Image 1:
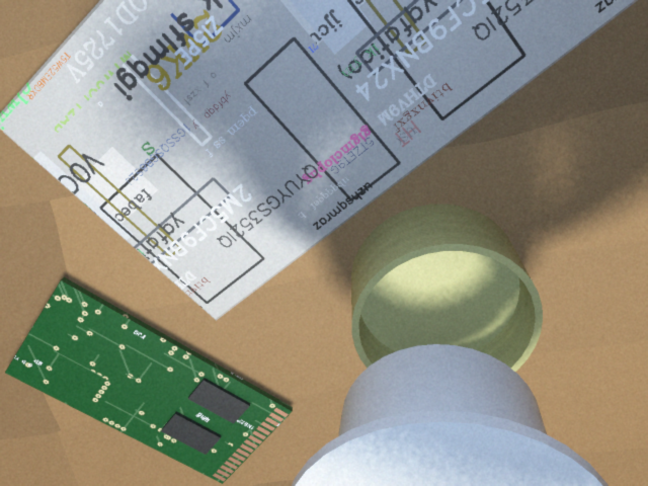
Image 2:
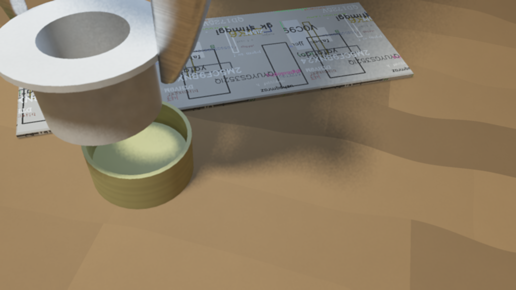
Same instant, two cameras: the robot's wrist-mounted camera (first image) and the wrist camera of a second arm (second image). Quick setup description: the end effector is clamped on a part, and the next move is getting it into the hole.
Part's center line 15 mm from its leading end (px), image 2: [93, 65]
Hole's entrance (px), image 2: [137, 135]
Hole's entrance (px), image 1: [446, 327]
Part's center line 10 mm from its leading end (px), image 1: [441, 470]
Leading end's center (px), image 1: [438, 426]
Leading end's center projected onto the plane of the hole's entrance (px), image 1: [425, 357]
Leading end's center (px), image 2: [105, 106]

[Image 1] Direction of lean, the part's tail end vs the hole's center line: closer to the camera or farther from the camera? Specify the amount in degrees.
4.5° closer

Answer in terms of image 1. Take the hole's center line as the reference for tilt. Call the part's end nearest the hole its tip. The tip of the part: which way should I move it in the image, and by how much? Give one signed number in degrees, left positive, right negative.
4.6°

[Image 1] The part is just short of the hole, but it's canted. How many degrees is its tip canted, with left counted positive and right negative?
-4.6°
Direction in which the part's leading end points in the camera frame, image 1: [0.13, -0.41, 0.90]
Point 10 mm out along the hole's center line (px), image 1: [454, 360]
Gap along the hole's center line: 18.8 mm
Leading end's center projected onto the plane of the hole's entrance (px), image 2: [116, 146]

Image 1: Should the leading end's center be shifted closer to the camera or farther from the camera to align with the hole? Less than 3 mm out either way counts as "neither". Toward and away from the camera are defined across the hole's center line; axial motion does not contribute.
Closer

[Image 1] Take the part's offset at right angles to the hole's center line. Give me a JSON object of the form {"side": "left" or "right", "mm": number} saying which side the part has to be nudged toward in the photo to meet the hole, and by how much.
{"side": "right", "mm": 5.2}

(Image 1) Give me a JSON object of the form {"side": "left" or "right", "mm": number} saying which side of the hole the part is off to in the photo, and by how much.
{"side": "left", "mm": 5.2}
